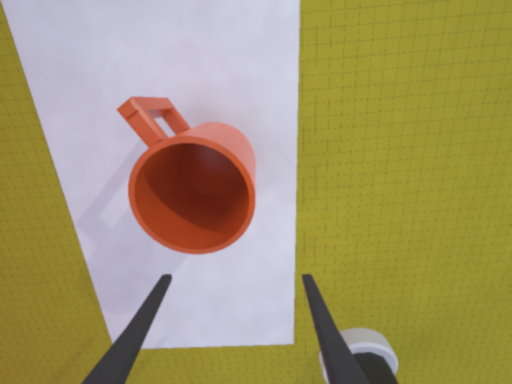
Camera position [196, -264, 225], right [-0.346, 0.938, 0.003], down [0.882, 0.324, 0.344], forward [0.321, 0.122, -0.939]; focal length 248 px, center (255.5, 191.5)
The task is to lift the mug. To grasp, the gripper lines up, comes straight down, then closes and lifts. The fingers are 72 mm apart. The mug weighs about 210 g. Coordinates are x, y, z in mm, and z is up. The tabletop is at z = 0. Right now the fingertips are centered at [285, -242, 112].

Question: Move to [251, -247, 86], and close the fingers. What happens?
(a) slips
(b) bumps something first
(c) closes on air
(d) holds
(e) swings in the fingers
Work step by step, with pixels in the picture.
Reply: Open fingertips: [191, 202] and [309, 202]
Their height above the table: 86 mm
Way in: clear.
The fingers overlap it by 7 mm from their tips.
Width at the pads: 2 mm
Once gripped, the pads press on it head-on.
Weight: about 210 g
Center of mass: [203, 168], 39 mm horizontally from the middle of where it's gripped
The pads can hold that.
Answer: d

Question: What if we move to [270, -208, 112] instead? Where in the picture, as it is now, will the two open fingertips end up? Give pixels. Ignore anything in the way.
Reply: [239, 273] and [369, 272]

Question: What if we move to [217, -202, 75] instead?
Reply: [278, 170] and [393, 170]

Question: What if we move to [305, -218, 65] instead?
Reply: [214, 264] and [308, 264]

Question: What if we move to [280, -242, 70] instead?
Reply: [192, 231] and [294, 230]
